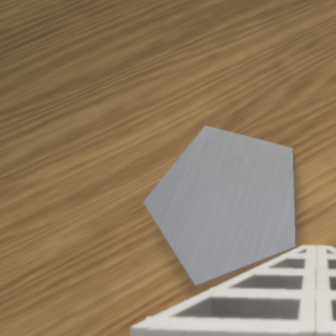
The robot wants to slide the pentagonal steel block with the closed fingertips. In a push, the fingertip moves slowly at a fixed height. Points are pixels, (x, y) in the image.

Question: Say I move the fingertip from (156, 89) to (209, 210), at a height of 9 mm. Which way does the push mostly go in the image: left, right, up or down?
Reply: down

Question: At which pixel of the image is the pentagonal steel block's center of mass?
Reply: (229, 200)

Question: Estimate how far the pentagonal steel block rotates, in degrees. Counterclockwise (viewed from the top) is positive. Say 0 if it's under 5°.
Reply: 21
